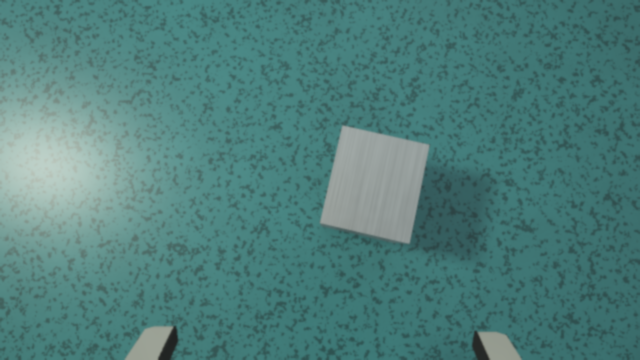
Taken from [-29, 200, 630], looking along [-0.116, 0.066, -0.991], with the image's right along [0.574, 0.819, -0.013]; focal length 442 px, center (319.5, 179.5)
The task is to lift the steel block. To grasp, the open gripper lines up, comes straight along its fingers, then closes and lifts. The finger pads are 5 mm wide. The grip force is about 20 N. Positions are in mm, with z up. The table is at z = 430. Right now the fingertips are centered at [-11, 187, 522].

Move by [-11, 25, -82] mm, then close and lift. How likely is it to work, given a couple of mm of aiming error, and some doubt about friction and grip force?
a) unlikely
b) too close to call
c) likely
b

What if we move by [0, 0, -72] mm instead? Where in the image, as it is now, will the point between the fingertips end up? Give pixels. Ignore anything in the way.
[324, 296]

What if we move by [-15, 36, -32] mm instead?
[391, 203]
